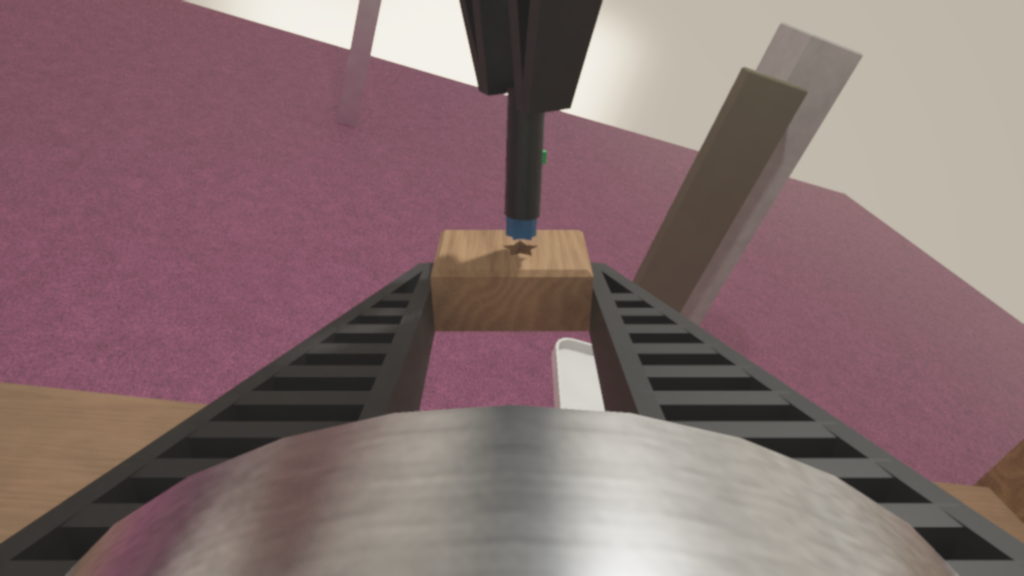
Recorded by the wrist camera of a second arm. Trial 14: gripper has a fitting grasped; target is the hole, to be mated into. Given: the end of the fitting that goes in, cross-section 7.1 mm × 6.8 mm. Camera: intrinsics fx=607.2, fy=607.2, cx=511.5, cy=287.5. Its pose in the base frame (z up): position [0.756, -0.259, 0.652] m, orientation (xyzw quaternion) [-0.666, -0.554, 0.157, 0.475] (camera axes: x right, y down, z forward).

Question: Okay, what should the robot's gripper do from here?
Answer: Tilt the fitting's back end 12° toward the viewer, pivoting on its leading end. Turn it 3° clockwise, as seen from its back end. Shift the fitting 3.8 mm away from the viewer. Then push it straight in.
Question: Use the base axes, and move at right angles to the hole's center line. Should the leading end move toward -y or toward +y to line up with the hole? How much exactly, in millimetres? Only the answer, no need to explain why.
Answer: 1.3 mm +y
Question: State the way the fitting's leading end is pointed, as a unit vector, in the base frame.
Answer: [0.32, 0.18, -0.93]
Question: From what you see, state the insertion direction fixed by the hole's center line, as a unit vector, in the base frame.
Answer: [0.14, 0.29, -0.95]
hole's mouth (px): (520, 248)
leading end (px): (521, 237)
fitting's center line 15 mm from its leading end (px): (523, 171)
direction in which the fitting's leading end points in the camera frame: [-0.03, 0.95, 0.31]
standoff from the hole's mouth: 4.8 mm
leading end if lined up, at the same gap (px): (520, 230)
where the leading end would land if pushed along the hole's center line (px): (521, 255)
